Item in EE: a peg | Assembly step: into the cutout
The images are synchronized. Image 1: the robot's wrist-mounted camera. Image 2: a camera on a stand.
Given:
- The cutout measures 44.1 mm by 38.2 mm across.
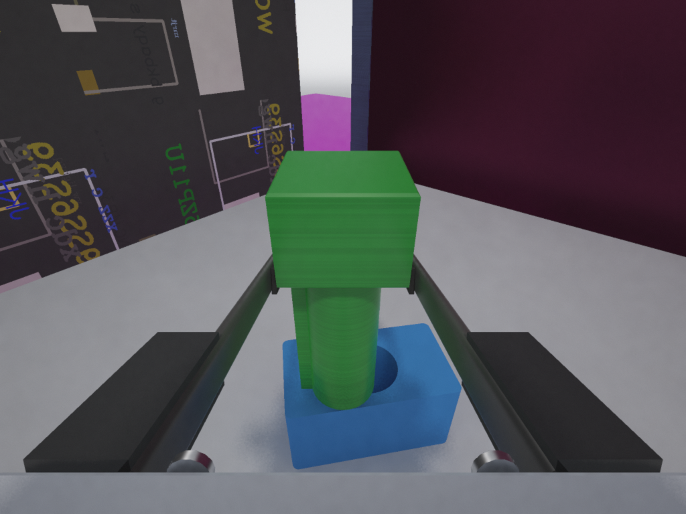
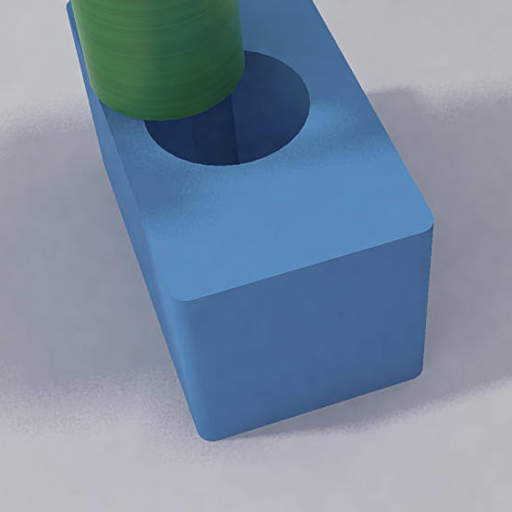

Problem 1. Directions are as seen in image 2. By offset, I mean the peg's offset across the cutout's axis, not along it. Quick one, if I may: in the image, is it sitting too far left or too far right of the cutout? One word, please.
left
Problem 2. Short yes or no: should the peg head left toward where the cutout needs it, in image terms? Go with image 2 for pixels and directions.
No
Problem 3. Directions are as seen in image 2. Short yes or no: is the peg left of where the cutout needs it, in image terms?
Yes
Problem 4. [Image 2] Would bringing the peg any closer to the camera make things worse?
No
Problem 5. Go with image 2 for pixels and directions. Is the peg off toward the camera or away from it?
away
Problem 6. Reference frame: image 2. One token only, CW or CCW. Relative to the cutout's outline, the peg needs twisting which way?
CCW
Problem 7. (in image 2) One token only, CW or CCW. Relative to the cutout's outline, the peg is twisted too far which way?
CW
